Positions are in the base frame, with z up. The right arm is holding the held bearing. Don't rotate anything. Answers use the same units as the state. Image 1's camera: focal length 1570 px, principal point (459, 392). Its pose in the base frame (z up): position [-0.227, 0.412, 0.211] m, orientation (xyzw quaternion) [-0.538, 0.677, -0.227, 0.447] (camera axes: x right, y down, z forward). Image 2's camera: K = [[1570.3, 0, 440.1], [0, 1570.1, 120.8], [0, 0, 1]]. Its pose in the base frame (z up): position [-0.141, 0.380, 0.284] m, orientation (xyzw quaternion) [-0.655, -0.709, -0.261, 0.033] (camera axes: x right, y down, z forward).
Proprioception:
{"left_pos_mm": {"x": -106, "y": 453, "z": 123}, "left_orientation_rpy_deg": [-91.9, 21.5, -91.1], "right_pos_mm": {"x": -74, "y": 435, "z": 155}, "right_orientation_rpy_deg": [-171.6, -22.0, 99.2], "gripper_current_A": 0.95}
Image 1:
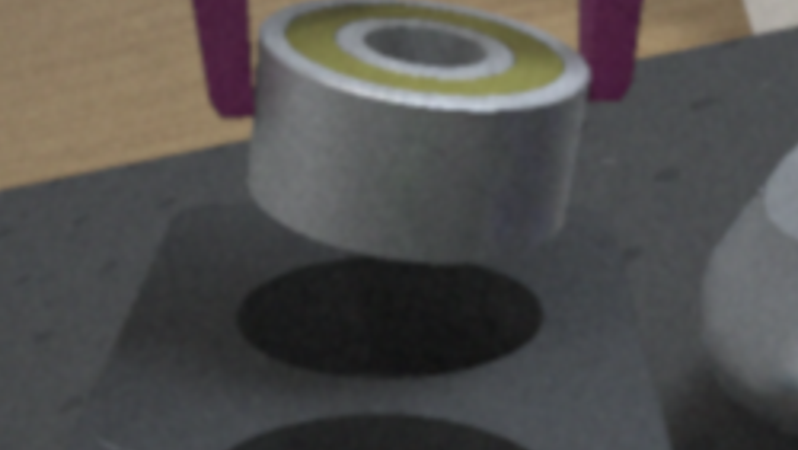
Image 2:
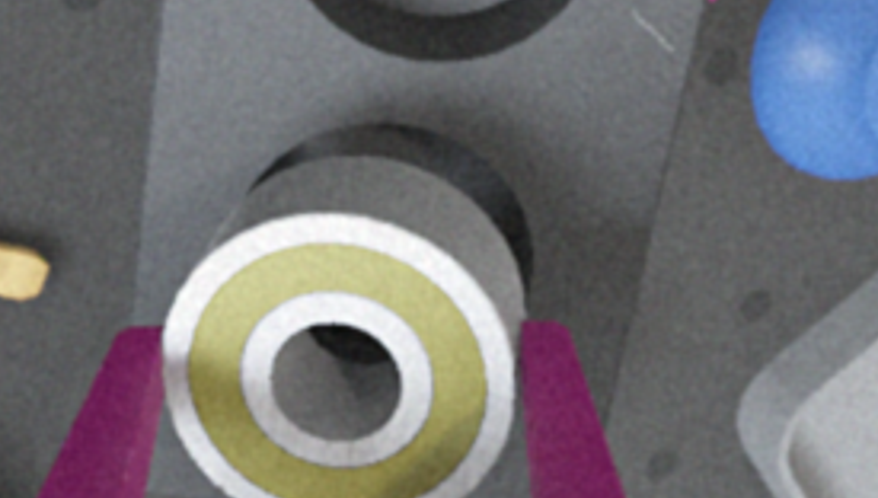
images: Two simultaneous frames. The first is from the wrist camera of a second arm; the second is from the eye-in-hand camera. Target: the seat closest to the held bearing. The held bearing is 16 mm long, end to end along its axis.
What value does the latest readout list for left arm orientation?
[-91.9, 21.5, -91.1]
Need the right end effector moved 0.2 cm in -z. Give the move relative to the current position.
{"x": 0, "y": 0, "z": -2}
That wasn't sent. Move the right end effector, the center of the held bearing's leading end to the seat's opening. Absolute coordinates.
{"x": -73, "y": 442, "z": 142}
